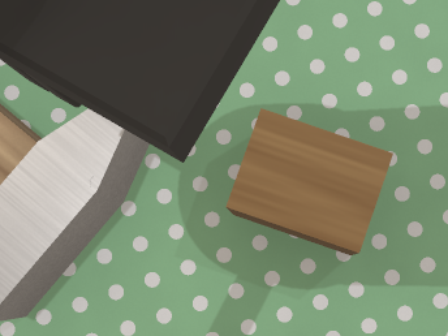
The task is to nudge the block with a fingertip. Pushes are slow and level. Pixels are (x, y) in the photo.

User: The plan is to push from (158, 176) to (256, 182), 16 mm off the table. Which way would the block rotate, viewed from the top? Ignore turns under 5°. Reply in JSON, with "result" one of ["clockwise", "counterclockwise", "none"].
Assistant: {"result": "none"}
